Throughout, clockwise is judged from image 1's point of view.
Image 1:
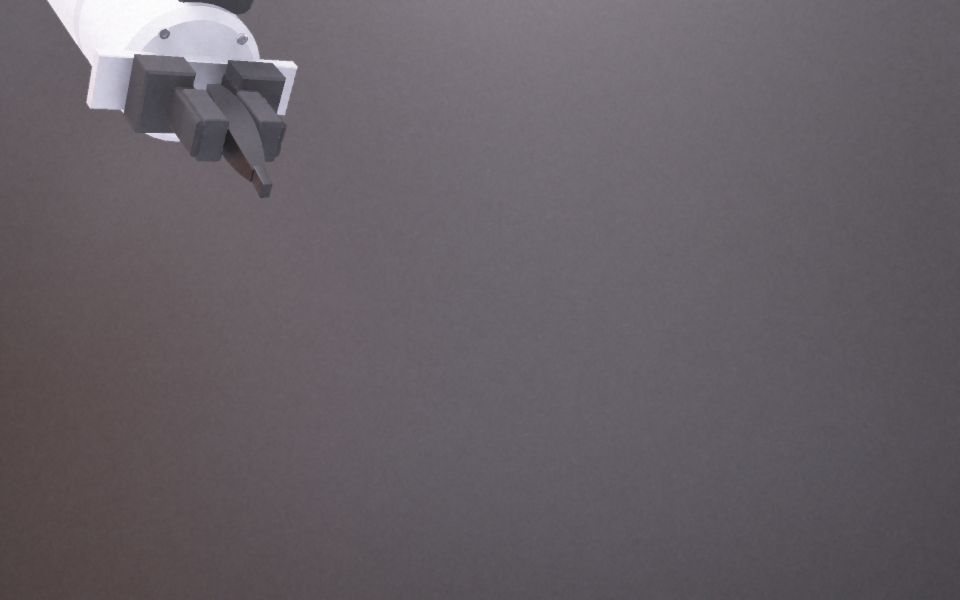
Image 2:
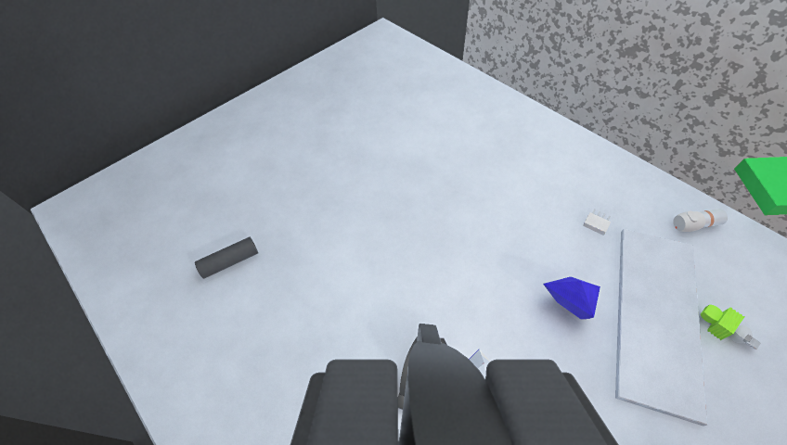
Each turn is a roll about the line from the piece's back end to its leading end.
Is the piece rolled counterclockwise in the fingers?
yes

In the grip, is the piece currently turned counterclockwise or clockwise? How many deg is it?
7° counterclockwise

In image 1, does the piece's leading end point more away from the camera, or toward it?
toward
